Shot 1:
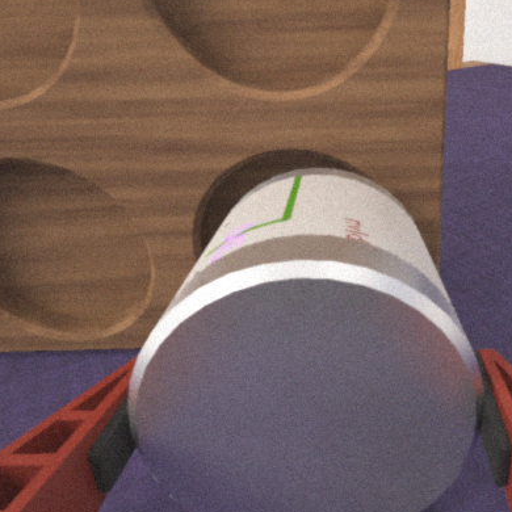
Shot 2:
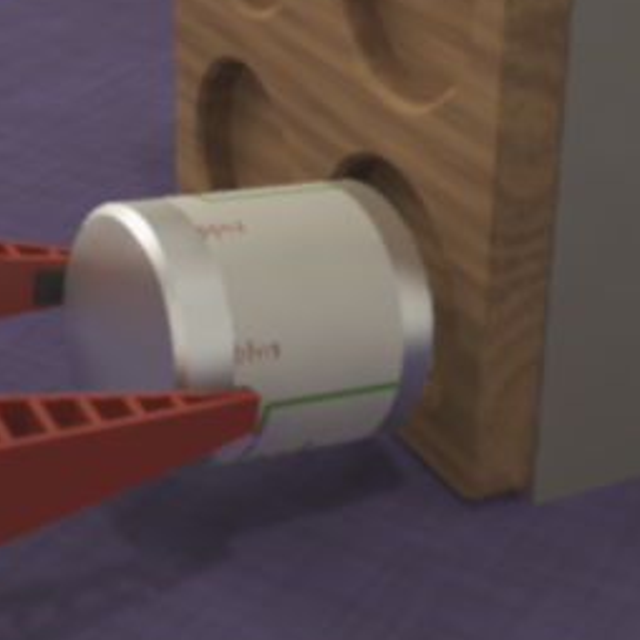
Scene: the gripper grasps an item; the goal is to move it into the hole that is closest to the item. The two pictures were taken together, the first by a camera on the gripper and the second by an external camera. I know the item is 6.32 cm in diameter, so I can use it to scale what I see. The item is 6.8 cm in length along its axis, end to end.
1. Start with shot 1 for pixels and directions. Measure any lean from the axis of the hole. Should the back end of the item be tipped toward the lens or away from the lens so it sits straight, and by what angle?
Away from the lens, 7°
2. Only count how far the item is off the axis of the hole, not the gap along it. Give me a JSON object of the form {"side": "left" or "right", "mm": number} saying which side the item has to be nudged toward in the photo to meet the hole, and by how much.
{"side": "left", "mm": 7.9}
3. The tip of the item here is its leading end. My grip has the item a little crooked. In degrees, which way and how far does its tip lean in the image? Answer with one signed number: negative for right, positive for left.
2°
